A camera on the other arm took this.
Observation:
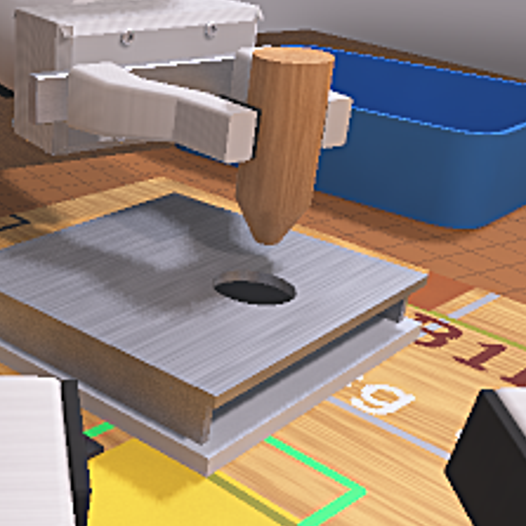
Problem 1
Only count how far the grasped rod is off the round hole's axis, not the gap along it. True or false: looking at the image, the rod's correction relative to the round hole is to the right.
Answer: False
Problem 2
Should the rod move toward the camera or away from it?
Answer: toward
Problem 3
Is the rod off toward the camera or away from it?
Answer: away
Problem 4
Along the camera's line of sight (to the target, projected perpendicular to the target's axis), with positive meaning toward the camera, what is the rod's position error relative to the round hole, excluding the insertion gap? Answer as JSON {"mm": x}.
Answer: {"mm": -25.6}
